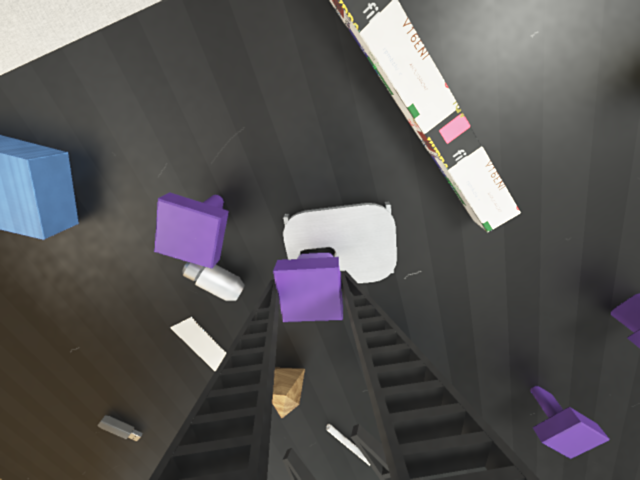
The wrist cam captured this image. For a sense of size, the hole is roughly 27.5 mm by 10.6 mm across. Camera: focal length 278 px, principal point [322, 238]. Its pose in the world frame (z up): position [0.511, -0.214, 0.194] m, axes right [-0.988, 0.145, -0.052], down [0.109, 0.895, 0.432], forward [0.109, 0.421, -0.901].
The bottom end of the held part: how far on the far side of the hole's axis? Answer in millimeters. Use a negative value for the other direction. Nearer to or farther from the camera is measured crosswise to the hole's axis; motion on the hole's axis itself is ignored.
0

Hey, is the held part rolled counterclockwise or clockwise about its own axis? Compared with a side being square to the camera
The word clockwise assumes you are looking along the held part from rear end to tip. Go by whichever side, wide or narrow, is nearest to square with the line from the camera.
counterclockwise

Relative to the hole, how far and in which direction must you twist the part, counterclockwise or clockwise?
Twist it 3° counterclockwise.

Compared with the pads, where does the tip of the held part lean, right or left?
right

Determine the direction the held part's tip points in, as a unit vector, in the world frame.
[0.00, 0.00, -1.00]

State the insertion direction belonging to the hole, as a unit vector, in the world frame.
[0.00, 0.00, -1.00]

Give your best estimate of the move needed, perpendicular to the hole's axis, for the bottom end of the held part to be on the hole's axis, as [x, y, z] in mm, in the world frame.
[-1.1, 0.4, 0.0]
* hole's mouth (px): [317, 254]
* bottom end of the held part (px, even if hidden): [315, 258]
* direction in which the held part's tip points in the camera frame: [0.05, -0.43, 0.90]
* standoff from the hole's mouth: 6 mm
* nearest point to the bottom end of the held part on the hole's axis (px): [316, 258]
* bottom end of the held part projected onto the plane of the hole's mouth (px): [315, 254]
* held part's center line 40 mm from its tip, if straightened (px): [310, 291]
